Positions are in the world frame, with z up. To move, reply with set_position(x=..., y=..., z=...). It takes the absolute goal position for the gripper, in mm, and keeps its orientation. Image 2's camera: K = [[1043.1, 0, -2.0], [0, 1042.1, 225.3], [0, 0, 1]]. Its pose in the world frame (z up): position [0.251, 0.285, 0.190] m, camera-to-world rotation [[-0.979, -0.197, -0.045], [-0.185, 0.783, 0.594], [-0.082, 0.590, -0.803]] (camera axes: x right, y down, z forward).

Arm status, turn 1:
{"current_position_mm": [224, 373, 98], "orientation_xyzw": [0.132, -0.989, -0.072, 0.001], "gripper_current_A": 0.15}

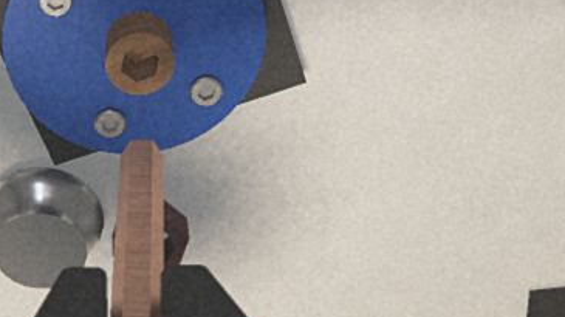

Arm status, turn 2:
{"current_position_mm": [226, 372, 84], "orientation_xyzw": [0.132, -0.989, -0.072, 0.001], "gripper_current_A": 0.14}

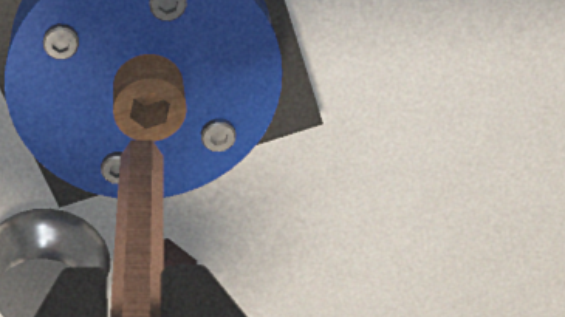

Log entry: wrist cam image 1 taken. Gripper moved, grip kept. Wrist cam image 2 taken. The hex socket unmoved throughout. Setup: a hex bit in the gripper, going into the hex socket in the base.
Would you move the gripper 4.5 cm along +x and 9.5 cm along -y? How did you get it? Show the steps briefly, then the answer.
Now at [226, 372, 84]
Move by [45, -95, 0]
x: 226 + 45 = 271
y: 372 - 95 = 277
z: 84 + 0 = 84
Final answer: set_position(x=271, y=277, z=84)
